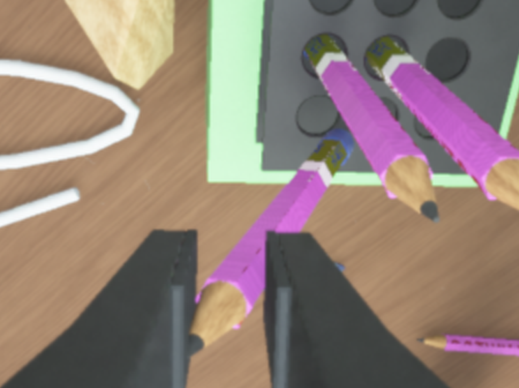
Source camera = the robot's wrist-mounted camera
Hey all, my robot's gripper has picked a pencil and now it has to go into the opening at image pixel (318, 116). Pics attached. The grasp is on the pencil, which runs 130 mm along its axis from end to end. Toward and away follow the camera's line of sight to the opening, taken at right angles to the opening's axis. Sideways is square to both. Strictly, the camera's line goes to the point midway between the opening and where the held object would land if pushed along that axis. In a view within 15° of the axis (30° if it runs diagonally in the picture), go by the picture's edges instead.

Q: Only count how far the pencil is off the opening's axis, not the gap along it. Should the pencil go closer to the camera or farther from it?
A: Closer

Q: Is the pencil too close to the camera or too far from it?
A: Too far

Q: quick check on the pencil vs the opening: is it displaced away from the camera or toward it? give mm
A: away from the camera, 10.5 mm

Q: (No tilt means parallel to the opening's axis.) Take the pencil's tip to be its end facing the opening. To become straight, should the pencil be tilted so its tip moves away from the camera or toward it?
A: It should be tilted so its tip moves toward the camera.

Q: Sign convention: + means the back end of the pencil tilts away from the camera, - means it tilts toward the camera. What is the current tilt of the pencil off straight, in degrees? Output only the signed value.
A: -16.9

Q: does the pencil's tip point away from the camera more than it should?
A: yes

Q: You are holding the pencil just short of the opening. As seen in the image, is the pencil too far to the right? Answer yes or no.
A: Yes

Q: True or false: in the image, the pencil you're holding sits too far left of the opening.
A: False

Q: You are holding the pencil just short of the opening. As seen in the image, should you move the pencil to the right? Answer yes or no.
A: No

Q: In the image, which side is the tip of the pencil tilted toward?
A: Right

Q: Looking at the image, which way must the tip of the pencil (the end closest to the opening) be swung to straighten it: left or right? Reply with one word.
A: left
